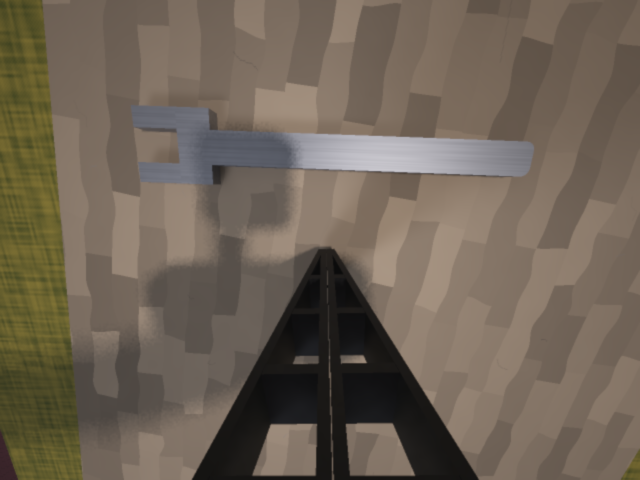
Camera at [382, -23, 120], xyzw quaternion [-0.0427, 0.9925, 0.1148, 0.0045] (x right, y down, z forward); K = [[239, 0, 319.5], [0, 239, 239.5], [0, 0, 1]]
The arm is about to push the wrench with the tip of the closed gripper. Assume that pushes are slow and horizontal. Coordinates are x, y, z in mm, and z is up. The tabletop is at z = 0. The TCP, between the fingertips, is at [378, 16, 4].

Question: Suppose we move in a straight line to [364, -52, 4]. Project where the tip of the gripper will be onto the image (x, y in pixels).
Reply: [370, 122]

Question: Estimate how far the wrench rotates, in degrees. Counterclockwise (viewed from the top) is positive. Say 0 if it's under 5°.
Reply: 19
